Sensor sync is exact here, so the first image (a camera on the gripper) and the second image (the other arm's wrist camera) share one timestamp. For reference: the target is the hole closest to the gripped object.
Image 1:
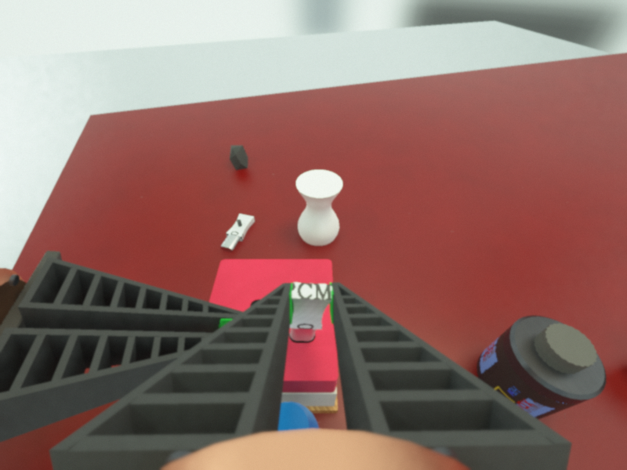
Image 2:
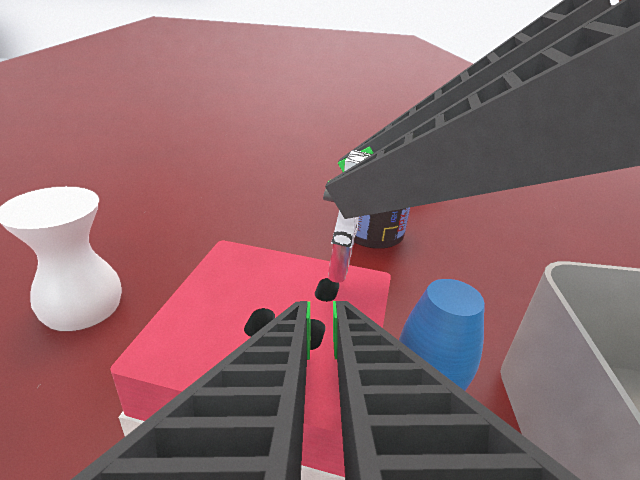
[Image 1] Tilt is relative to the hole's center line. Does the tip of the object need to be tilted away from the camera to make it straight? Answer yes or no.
no

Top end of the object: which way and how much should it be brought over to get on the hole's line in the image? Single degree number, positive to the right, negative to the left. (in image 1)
-7°

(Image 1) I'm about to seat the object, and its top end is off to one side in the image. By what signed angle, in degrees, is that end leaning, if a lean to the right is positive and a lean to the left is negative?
7°

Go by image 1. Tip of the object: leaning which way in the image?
Left

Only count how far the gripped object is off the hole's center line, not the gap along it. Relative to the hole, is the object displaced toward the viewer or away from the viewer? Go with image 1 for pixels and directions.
Toward the viewer
